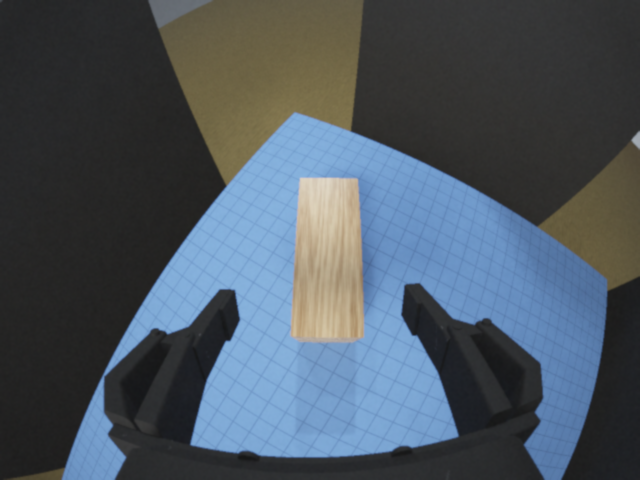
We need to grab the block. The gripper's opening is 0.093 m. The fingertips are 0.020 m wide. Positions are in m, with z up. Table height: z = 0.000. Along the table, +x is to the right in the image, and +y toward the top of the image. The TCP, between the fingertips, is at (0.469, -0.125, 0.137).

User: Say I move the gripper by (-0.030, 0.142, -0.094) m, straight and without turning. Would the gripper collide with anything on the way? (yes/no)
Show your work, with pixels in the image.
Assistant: Path of the gripper's tip: (320, 304) to (293, 189)
Height above the table: 0.137 m to 0.043 m
After 0.089 m, a finger hits the block at (361, 236).
Answer: yes

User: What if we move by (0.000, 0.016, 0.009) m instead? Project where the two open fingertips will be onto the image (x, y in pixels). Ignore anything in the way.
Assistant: (235, 273) and (404, 268)

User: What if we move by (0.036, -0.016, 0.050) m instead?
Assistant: (290, 327) and (512, 305)

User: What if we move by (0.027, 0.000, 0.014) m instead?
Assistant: (281, 301) and (455, 291)

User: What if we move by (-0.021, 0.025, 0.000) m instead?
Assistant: (210, 262) and (364, 258)
